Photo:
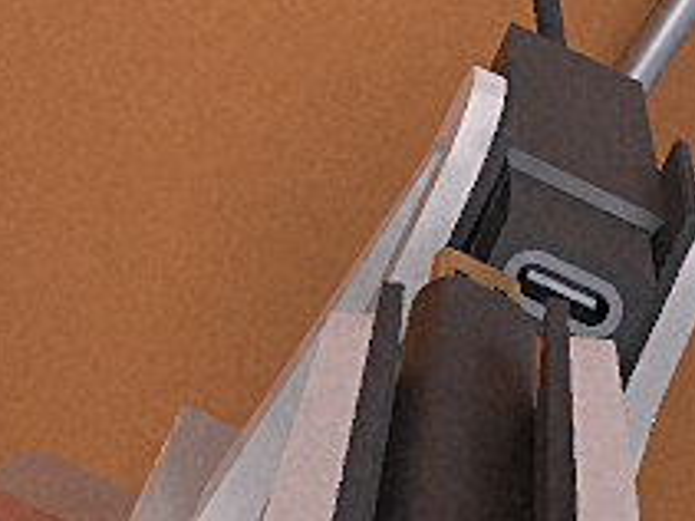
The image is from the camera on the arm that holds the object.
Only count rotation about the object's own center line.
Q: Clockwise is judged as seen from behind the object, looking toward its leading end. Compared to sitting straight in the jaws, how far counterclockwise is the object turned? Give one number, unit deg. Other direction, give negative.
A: -20

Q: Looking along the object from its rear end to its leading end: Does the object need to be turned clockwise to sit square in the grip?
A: no
